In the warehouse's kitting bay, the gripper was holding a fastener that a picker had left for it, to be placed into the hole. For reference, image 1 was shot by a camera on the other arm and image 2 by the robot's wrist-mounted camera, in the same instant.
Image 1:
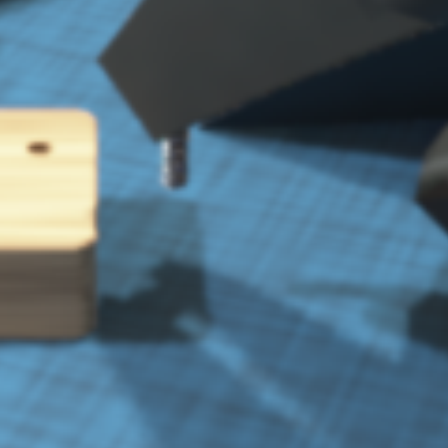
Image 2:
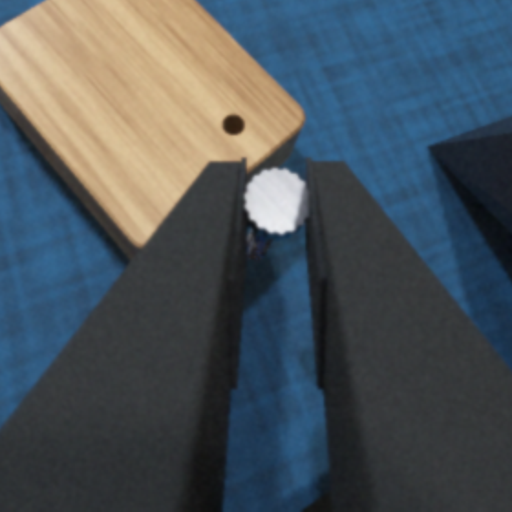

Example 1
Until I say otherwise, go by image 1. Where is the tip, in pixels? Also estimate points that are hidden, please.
x=174, y=183
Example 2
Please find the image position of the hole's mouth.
x=40, y=148
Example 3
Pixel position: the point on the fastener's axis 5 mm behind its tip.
x=175, y=153
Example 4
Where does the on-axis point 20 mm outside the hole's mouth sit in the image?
x=38, y=29
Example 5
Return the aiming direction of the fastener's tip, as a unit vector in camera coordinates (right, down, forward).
[0.00, 0.80, 0.60]
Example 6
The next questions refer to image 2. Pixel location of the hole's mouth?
x=233, y=124
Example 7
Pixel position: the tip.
x=254, y=249
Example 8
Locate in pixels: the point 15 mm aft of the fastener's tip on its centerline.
x=267, y=222
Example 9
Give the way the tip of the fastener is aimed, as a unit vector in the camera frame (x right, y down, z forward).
[-0.16, 0.49, 0.86]
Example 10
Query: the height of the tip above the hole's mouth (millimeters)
2
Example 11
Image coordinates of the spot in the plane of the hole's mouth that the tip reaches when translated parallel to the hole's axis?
x=253, y=252
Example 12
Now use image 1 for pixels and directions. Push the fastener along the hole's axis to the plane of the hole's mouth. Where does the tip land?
x=174, y=192
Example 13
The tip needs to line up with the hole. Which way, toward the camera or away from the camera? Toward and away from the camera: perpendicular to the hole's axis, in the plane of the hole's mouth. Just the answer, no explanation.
away
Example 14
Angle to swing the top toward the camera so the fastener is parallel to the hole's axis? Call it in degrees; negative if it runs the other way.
+1
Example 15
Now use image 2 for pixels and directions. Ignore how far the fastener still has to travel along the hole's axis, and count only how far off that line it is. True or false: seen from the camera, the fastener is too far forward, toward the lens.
True
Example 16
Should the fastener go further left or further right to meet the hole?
left
